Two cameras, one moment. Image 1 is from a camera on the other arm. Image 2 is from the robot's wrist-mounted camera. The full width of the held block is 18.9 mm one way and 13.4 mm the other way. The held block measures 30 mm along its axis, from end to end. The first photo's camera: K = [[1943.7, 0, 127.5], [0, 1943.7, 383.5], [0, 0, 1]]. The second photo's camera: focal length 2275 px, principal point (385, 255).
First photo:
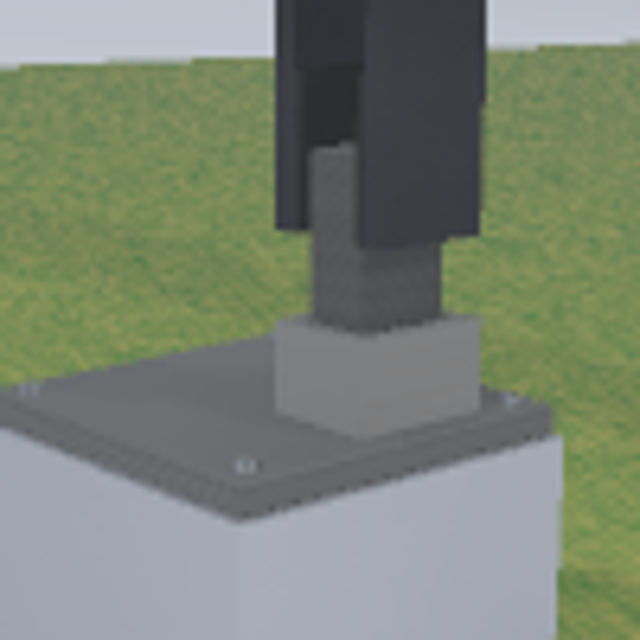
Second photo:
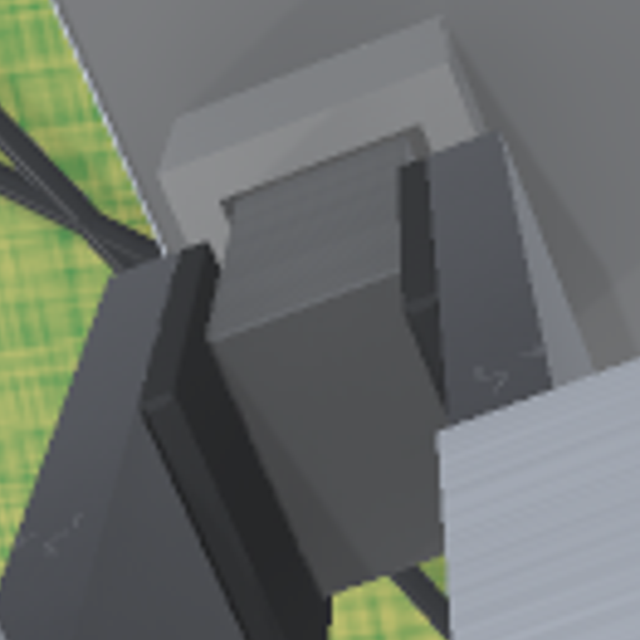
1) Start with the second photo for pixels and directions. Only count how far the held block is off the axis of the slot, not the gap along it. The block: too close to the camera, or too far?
Too close
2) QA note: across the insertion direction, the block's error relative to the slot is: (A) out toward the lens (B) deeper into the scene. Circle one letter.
A
